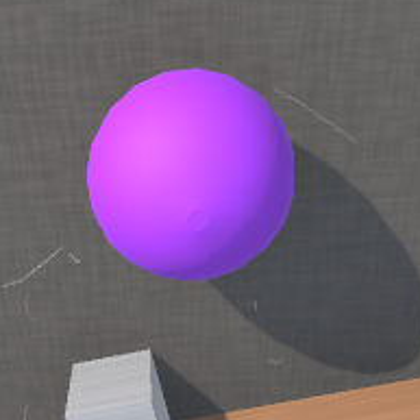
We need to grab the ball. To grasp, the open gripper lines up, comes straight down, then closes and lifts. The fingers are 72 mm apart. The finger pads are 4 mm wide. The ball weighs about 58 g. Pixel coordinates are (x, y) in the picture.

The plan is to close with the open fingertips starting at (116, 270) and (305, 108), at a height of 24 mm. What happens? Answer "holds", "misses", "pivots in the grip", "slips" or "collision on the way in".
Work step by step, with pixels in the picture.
Way in: clear.
The fingers overlap it by 32 mm from their tips.
Width at the pads: 55 mm
Once gripped, the pads press on it about 20° from head-on.
Weight: about 58 g
Center of mass: (190, 178), 8 mm horizontally from the middle of where it's gripped
The pads can hold that.
Answer: holds
